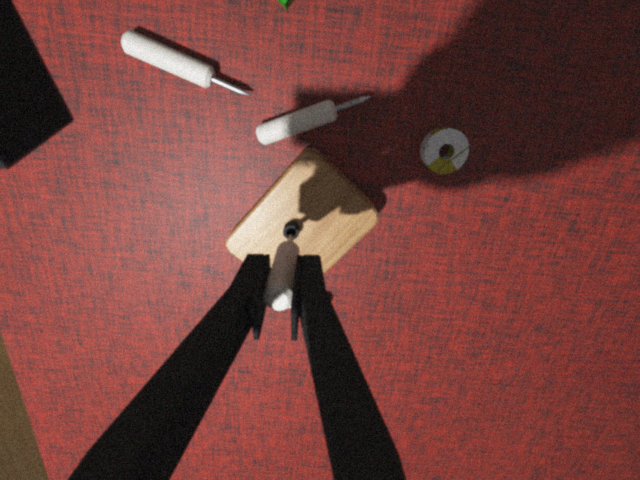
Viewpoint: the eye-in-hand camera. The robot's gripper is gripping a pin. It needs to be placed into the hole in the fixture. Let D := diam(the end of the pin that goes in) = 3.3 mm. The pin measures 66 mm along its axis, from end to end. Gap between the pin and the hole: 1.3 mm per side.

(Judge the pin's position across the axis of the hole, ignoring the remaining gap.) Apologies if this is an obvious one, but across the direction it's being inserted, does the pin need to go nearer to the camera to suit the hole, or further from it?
further

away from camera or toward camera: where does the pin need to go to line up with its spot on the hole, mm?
away from camera, 1 mm

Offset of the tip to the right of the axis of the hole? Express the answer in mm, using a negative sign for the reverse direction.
1

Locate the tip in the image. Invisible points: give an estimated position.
(291, 234)

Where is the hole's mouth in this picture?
(290, 232)

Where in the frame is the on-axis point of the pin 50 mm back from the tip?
(282, 279)

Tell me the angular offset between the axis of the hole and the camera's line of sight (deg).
22°

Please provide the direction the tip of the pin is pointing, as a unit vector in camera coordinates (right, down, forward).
[-0.01, -0.38, 0.92]

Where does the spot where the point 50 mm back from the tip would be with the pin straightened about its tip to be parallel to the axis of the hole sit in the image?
(282, 279)
